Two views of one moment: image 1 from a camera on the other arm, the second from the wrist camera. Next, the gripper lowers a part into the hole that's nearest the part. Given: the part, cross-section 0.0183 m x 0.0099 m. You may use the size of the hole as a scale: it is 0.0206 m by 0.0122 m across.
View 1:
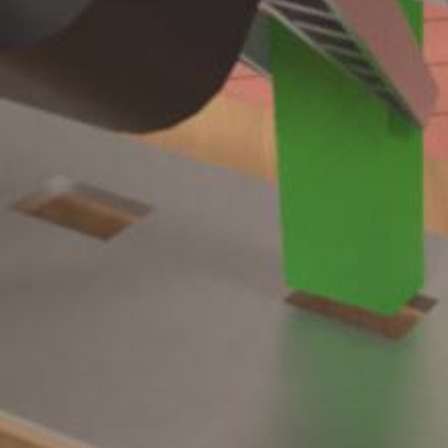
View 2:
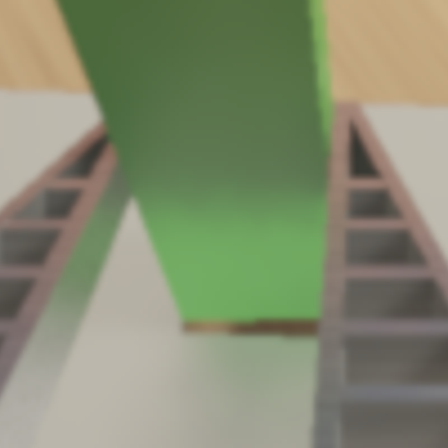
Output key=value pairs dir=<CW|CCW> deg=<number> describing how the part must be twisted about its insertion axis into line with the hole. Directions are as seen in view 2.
dir=CW deg=3

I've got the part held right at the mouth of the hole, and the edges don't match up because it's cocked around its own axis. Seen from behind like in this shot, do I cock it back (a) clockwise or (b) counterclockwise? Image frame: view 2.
a

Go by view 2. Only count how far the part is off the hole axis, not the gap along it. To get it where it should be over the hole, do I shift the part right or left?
right

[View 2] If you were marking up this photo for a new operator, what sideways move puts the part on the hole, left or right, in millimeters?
Right, 0.9 mm

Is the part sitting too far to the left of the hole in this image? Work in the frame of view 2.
Yes

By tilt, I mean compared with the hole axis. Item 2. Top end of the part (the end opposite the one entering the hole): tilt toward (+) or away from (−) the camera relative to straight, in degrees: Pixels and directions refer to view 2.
-3°

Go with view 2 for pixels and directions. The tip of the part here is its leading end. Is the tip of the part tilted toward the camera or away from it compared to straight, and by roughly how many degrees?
Toward the camera, 3°
